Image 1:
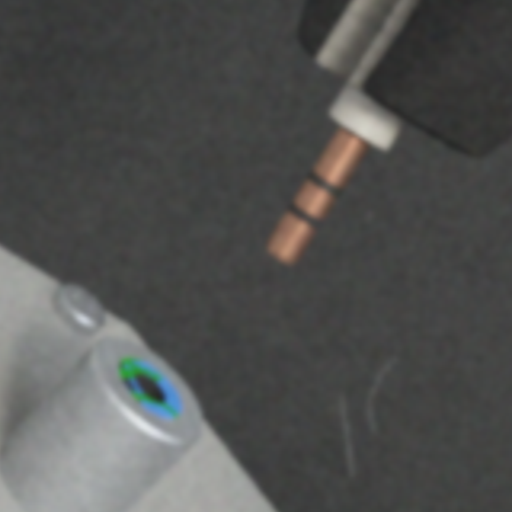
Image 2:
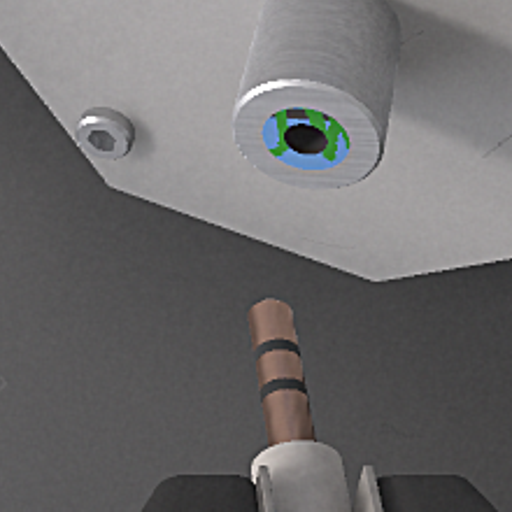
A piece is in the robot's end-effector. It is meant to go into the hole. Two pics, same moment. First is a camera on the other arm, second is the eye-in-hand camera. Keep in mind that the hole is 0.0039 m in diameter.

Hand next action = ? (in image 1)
Swing the piece's rear end 11 deg to the right and 14 deg toward the viewer, pivoting on its leading end. Then slide it straight in.
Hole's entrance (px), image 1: (150, 387)
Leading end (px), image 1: (279, 257)
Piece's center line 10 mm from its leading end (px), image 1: (335, 167)
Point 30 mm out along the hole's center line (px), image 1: (352, 172)
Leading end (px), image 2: (268, 308)
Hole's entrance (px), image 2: (305, 139)
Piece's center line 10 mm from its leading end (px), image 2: (287, 417)
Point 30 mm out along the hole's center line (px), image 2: (243, 423)
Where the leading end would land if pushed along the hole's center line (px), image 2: (304, 143)
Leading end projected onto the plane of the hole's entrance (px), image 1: (154, 390)
